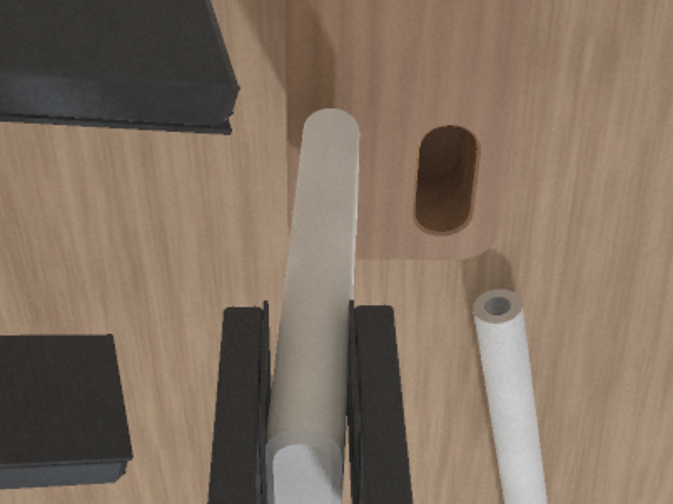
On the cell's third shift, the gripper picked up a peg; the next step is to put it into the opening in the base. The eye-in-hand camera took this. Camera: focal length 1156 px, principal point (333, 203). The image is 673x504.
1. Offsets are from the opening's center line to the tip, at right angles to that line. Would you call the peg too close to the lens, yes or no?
Yes
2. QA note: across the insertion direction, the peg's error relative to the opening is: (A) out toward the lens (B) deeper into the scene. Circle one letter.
A
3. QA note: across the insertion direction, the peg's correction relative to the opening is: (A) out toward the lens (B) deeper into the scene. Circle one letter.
B
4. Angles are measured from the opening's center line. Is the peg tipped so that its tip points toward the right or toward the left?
Its tip points toward the right.
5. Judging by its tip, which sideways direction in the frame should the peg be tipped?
Left
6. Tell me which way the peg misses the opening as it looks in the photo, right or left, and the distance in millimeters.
Left, 20 millimeters
